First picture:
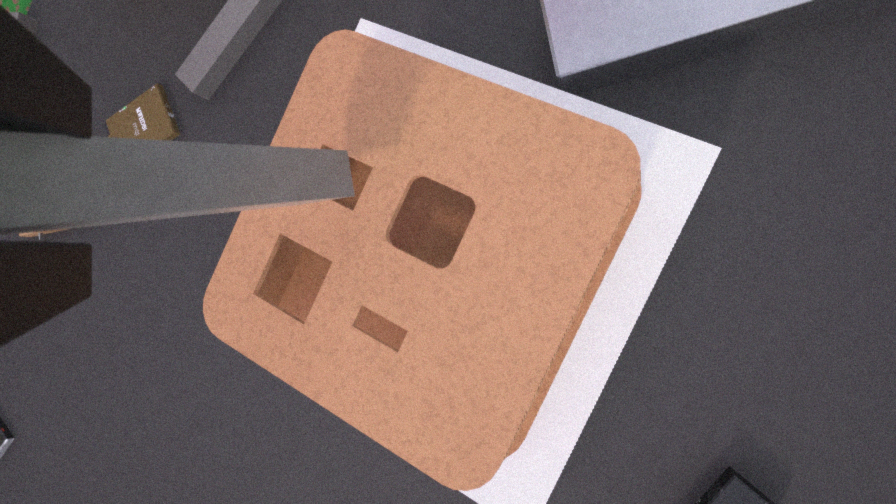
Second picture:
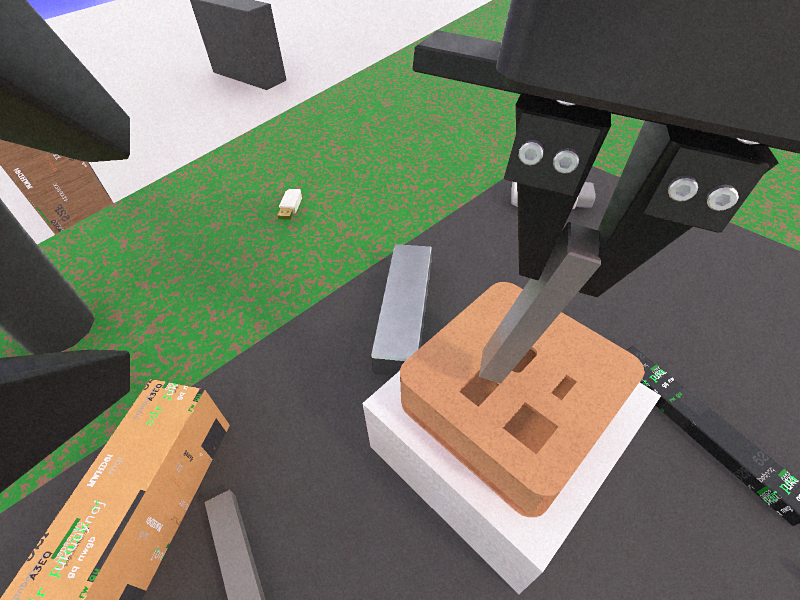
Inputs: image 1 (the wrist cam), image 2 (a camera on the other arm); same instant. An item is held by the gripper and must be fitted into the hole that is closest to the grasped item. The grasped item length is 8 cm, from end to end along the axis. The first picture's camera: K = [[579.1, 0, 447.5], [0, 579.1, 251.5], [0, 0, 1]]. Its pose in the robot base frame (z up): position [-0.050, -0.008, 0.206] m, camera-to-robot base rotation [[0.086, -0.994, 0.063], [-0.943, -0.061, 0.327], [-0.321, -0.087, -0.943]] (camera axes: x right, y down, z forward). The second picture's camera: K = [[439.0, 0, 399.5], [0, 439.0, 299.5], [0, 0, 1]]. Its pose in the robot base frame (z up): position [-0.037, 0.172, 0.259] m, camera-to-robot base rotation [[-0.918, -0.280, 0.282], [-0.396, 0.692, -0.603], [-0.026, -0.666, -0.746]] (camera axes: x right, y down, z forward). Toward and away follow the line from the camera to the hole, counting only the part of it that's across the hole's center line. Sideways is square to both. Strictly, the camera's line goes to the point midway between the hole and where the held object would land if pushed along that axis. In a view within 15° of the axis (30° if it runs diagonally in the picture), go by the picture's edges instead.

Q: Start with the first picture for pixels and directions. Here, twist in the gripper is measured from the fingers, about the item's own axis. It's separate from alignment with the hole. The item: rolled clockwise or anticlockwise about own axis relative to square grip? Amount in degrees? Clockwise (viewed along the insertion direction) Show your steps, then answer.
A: Across its tip, its midline runs from (321, 158) to (328, 197)
Square in the fingers, that would run from (323, 158) to (326, 197)
So it's rolled about 6° anticlockwise
Answer: 6° anticlockwise
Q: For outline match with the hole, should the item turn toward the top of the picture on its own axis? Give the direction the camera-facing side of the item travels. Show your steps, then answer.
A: Across its tip, its midline runs from (321, 158) to (328, 197)
Matched to the hole, that would run from (330, 159) to (319, 196)
So it's rolled about 31° toward the top of the picture
Answer: no
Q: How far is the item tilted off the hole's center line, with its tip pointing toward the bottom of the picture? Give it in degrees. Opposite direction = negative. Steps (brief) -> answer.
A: Tip at (325, 178)
50 mm back along its center line: (131, 184)
If it were straight, that would be at (137, 103)
The difference has a component of 77.1 px toward the bottom of the picture
At about 7.14 px/mm, that's 77.1 / 7.14 = 10.8 mm
Its rear end leans asin(10.8 / 50) = 12° that way, so its tip points toward the top of the picture
Answer: -12
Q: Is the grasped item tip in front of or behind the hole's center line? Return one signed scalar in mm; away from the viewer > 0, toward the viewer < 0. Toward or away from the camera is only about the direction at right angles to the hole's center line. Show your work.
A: The first picture: tip at (325, 178), hole at (337, 177)
The second picture: tip at (491, 366), hole at (478, 387)
Let g be the gap along the axis, d the offset away from the first picture's camera, and s the offset downward in the first picture
s ≈ 1.3 mm
In the first picture it looks 2.4 mm out along the axis: 0.53 g + 0.85 d - 0.01 s = 2.4
In the second picture it looks 10.0 mm out along the axis: 0.52 g - 0.77 d - 0.36 s = 10.0
Solving: g = 12.7 mm, d = -5.1 mm
Answer: -5.1
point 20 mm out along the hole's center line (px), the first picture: (290, 157)
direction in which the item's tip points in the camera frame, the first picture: [0.35, -0.14, 0.93]
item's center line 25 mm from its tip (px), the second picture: (512, 337)
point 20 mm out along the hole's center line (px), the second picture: (484, 363)
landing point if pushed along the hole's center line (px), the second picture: (487, 382)
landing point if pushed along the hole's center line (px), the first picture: (352, 189)
